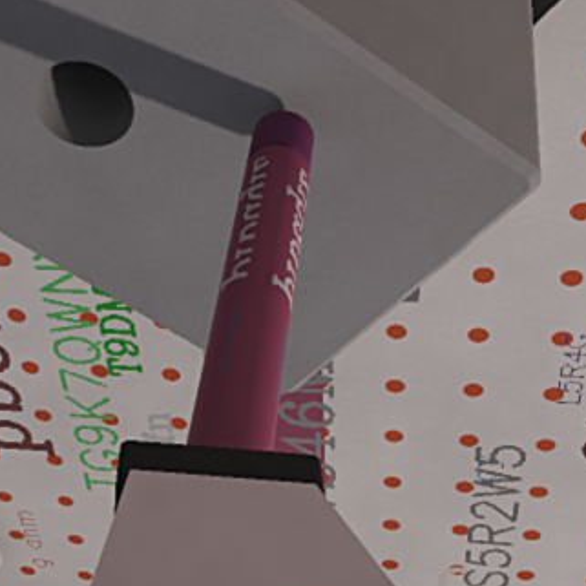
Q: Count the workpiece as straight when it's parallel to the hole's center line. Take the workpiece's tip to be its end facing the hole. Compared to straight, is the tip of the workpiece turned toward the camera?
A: No
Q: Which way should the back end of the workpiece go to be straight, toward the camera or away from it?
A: Away from the camera, by 8°.
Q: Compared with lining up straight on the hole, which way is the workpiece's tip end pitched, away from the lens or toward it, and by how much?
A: Away from the lens, 8°
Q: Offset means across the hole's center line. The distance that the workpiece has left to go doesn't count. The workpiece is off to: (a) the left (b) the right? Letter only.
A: b
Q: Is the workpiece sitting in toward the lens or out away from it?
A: in
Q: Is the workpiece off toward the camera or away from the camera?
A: toward the camera
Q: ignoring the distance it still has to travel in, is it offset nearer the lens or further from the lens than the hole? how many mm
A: nearer the lens, 6.6 mm
